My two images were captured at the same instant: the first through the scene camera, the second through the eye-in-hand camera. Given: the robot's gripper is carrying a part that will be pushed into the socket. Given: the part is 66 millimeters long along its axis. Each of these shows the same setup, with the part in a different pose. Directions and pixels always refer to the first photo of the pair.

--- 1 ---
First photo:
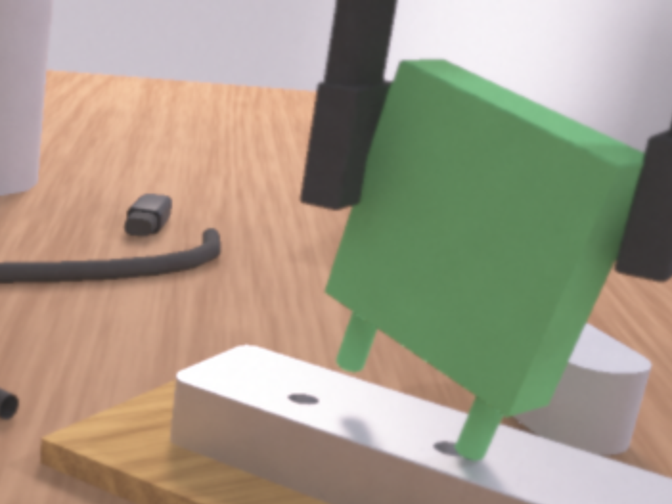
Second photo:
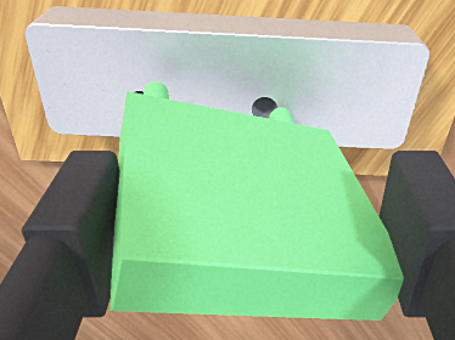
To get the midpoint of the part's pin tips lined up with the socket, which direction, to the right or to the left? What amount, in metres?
left, 0.0059 m
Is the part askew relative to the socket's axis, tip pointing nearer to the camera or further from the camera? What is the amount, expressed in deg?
further, 7°

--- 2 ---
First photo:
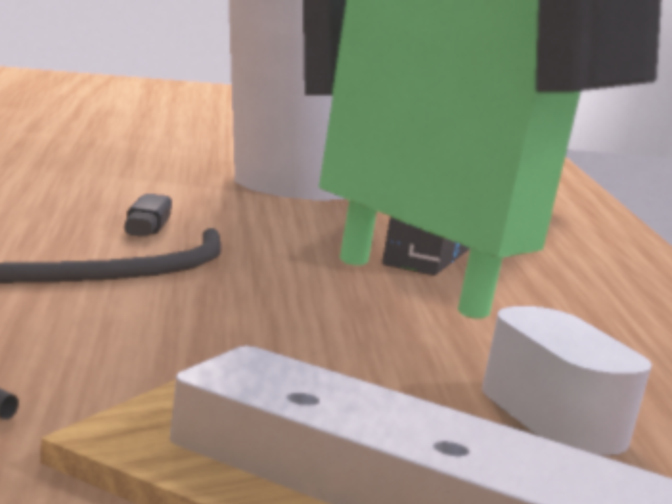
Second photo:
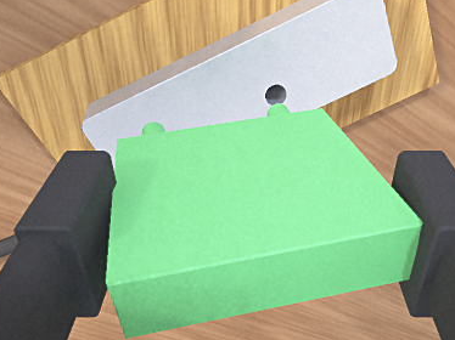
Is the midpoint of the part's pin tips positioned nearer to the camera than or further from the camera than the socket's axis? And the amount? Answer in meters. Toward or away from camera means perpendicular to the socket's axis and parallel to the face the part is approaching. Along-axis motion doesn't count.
further, 0.0120 m
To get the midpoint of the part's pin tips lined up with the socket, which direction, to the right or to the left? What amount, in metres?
left, 0.0023 m
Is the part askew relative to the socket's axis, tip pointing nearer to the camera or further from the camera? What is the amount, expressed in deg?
further, 2°

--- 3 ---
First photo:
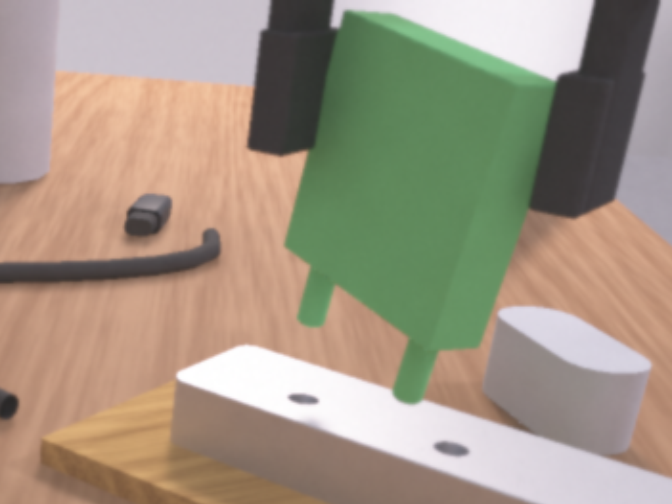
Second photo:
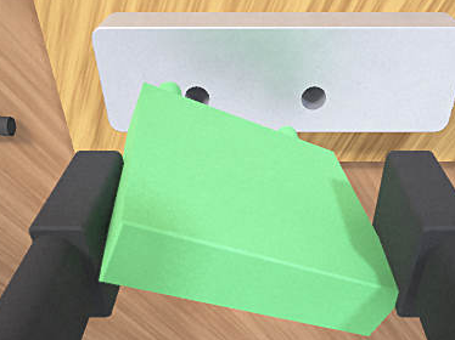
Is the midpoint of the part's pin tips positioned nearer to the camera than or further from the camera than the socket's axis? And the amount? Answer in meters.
further, 0.0034 m
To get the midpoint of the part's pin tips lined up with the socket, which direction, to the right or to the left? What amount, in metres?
right, 0.0062 m
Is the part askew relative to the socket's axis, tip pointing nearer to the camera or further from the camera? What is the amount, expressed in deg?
further, 4°

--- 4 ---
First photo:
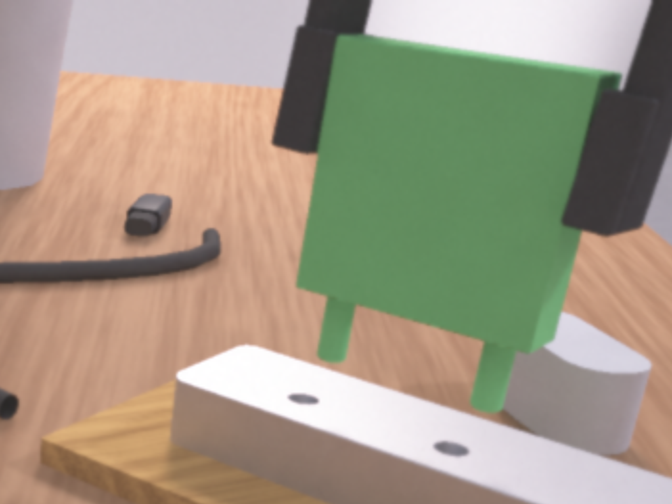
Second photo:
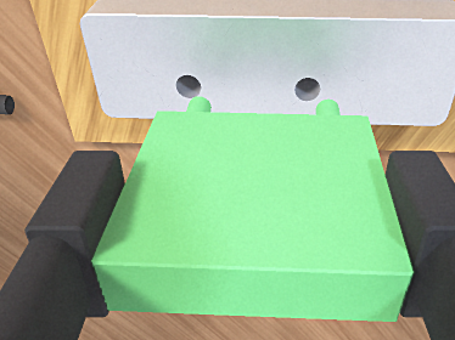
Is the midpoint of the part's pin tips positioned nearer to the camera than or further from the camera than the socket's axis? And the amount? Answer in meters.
nearer, 0.0020 m
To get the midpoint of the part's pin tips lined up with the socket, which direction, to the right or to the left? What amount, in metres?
left, 0.0047 m
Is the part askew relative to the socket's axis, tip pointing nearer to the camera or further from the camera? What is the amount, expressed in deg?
nearer, 2°

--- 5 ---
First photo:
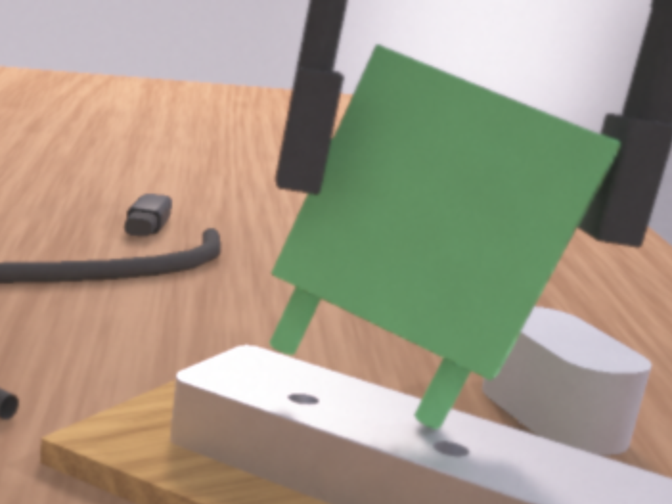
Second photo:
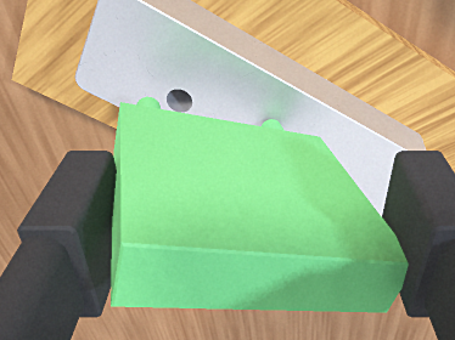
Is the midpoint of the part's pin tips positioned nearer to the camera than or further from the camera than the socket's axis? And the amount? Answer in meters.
further, 0.0061 m
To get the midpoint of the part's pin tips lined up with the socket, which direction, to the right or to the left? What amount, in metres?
right, 0.0059 m
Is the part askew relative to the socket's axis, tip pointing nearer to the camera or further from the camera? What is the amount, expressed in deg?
nearer, 9°
